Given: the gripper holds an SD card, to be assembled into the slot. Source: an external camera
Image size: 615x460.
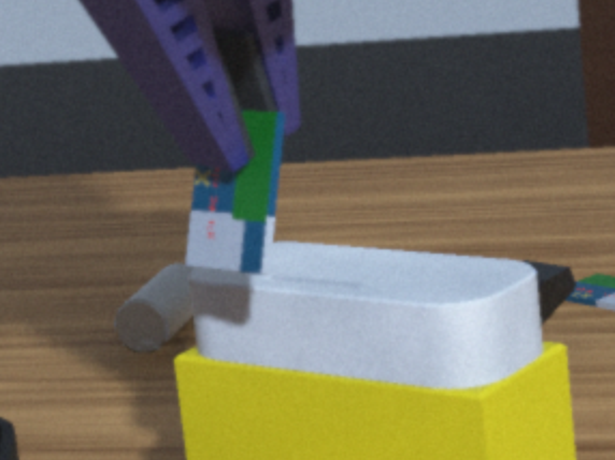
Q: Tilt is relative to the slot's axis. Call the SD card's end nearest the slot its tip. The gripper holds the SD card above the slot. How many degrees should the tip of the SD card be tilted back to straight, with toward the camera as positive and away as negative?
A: -14.6°
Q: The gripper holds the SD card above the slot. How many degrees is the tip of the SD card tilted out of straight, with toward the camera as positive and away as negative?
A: +14.6°
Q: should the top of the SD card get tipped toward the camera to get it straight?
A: yes
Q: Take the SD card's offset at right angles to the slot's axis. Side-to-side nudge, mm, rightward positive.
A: 17.3 mm
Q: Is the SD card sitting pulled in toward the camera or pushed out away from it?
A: Pulled in toward the camera, 23.3 mm.
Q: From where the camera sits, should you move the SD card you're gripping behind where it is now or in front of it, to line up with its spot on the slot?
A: Behind
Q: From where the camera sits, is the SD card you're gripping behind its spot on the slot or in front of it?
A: In front
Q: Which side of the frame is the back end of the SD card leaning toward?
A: Right
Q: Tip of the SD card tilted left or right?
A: Left
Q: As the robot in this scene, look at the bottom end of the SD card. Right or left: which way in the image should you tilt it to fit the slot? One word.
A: right
